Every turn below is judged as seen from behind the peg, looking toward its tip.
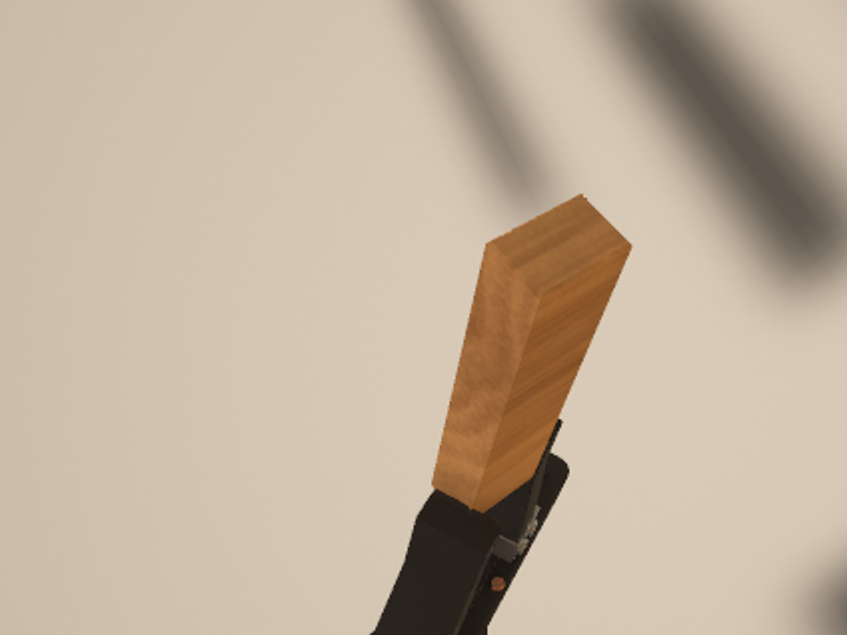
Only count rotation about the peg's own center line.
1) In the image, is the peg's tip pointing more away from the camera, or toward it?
Toward
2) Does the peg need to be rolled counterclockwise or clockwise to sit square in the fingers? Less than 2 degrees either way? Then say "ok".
Clockwise
